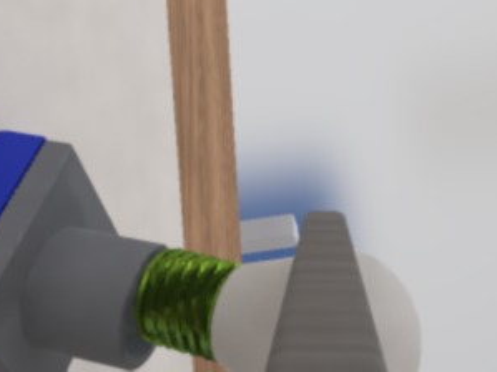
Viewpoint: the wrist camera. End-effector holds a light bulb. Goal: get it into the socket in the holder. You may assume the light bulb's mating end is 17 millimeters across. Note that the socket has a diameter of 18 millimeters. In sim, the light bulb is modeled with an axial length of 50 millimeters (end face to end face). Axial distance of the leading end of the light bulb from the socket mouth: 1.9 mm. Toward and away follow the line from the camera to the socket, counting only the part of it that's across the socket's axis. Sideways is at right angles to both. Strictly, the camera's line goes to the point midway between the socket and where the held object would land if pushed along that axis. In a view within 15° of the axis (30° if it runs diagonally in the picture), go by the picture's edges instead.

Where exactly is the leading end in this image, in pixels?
(161,293)

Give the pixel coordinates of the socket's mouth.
(150,306)

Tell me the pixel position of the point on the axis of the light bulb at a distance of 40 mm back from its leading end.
(359,345)

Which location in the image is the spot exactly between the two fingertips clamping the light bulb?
(322,311)

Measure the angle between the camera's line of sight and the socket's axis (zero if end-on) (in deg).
68°

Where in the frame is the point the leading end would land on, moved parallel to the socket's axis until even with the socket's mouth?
(152,291)

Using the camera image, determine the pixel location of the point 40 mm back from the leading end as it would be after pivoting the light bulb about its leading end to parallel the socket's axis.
(374,338)

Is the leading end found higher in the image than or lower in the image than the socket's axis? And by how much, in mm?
Higher, 2.4 mm

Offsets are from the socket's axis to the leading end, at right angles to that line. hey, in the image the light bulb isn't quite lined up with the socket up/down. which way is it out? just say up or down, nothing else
up

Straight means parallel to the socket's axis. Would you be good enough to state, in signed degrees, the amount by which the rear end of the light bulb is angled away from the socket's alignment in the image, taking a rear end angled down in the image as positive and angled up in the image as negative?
+2°

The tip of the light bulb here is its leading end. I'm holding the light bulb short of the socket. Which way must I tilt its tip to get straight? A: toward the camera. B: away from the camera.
A

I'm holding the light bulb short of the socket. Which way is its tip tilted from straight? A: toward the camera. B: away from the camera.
B
